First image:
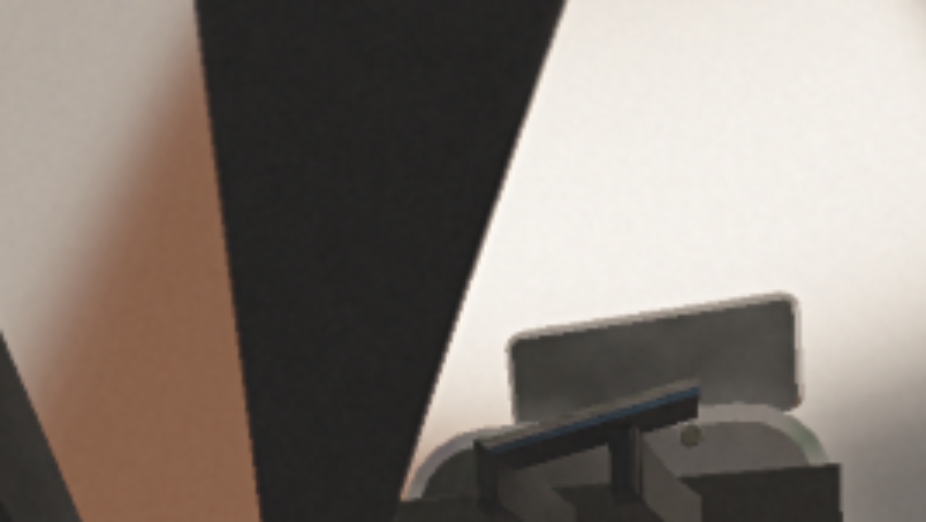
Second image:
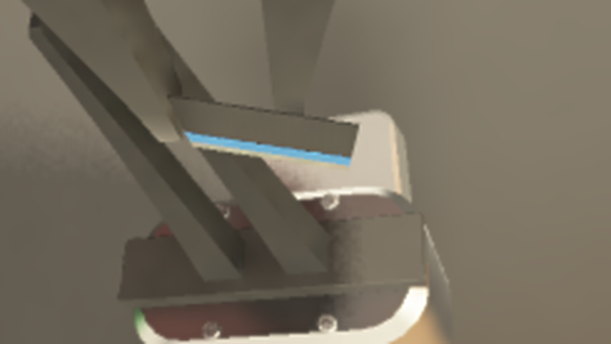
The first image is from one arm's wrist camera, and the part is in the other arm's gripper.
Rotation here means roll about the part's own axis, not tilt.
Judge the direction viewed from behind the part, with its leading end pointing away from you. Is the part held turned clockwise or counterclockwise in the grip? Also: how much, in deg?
Clockwise, 11 degrees
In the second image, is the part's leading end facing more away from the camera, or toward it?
Away
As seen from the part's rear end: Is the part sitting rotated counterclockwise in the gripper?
No
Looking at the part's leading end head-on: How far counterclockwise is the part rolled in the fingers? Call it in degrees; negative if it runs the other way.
+11
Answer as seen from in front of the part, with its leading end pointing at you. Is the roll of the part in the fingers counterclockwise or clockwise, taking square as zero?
Counterclockwise
